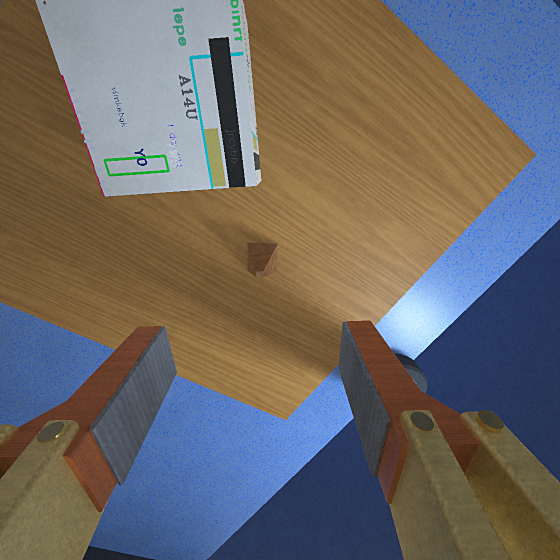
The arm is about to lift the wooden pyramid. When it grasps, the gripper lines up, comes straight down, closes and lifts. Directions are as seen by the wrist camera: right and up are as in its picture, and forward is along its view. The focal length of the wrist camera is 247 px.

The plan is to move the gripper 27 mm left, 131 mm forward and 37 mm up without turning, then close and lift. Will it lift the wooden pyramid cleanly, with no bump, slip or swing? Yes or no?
Yes

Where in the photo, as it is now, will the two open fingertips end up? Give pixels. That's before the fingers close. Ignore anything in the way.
(204, 270) and (277, 268)

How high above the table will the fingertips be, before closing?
31 mm

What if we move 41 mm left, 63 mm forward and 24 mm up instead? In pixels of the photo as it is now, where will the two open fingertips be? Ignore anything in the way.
(151, 286) and (254, 283)

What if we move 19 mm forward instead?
(189, 338) and (330, 335)

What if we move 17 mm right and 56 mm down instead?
(212, 489) and (381, 484)

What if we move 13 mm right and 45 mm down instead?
(205, 460) and (373, 455)
